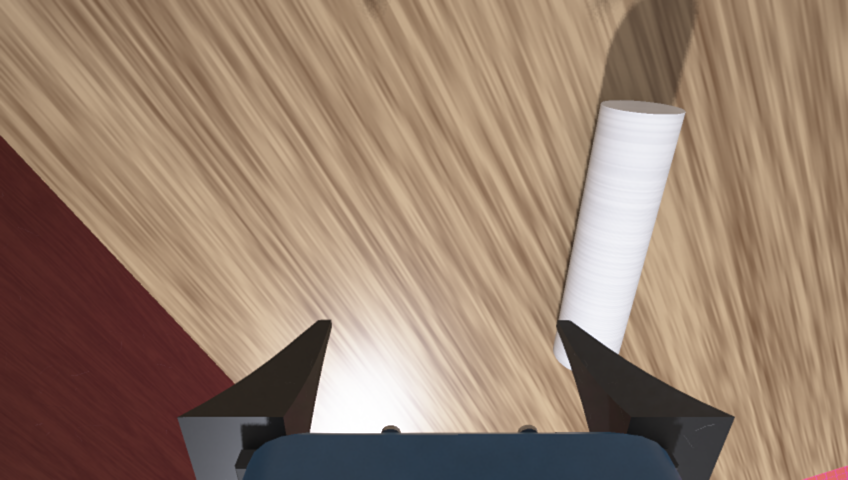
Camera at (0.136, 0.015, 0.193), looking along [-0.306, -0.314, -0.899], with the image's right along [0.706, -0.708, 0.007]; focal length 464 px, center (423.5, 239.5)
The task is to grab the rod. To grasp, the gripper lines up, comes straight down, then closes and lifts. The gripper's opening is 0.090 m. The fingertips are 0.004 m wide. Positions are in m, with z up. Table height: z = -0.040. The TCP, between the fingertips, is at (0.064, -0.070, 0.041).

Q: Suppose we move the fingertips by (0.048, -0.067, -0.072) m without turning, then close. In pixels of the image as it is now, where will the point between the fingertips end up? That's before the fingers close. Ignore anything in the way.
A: (584, 264)

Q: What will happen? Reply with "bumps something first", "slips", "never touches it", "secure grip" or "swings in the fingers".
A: secure grip

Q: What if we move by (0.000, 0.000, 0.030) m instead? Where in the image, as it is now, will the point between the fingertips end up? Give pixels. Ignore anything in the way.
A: (448, 374)

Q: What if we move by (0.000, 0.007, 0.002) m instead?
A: (432, 315)

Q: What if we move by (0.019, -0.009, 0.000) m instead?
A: (493, 308)

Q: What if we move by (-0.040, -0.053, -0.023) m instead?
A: (458, 401)
